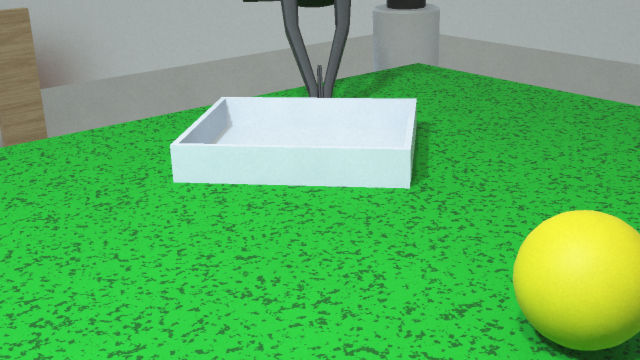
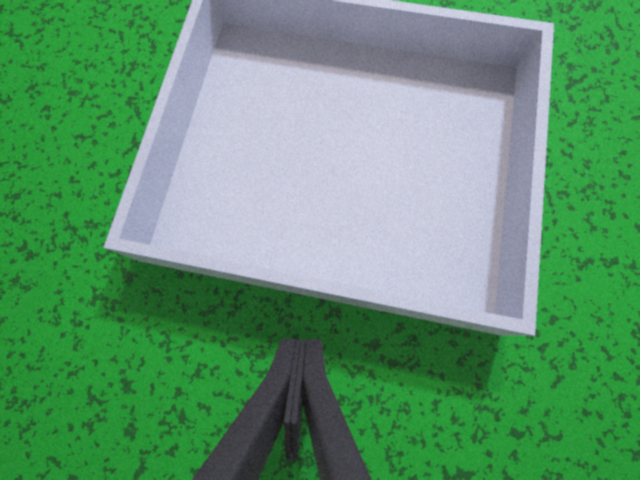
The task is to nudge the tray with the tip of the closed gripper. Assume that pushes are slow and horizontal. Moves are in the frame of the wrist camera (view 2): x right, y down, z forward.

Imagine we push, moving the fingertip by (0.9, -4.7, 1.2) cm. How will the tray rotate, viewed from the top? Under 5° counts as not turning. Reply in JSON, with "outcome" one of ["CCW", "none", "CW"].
{"outcome": "none"}

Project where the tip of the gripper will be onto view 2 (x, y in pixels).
(327, 224)
